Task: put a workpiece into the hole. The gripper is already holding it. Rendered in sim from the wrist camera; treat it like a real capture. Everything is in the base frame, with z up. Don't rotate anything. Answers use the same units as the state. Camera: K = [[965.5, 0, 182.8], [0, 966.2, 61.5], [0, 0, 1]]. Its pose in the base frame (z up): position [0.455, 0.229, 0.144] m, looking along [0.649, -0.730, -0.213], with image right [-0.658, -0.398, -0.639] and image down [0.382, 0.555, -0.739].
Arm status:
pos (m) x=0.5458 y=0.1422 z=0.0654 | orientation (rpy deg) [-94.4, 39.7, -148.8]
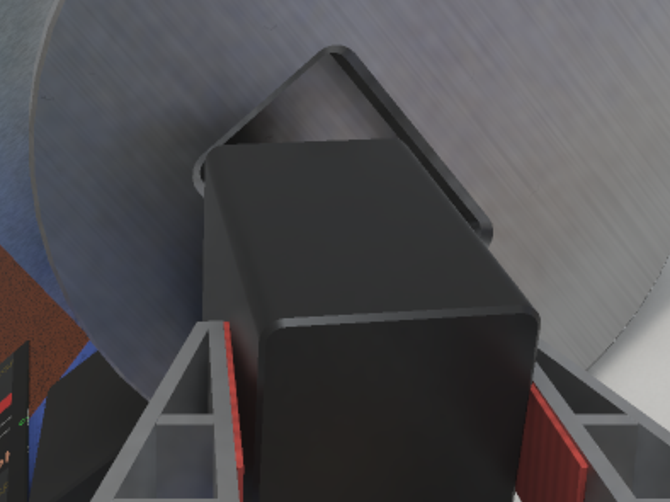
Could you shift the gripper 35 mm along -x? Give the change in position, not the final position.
x=-0.0350 y=0.0000 z=0.0000
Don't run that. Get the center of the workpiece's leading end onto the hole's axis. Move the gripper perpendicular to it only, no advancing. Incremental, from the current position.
x=-0.0103 y=-0.0098 z=-0.0030
